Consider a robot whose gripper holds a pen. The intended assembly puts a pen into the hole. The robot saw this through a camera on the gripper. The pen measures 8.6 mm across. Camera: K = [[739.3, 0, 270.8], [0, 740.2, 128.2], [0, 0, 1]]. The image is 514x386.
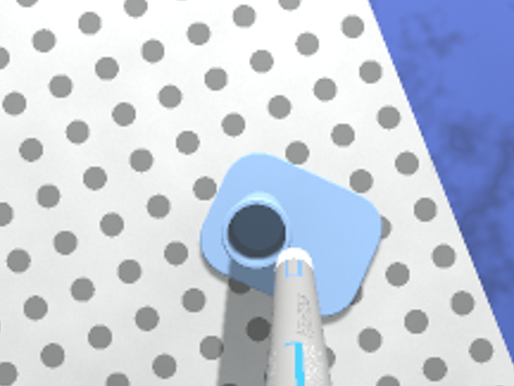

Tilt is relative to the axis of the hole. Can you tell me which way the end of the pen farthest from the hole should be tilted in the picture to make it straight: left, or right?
Right

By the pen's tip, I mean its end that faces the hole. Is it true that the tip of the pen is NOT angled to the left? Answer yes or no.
yes

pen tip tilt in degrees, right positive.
2

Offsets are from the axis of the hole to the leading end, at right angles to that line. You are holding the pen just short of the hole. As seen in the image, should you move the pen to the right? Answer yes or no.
No

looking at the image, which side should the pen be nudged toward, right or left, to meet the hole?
left

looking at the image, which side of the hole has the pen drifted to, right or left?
right

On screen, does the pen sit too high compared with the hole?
No

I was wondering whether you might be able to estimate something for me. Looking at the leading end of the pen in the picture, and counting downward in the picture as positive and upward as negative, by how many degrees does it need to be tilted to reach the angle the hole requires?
+5°
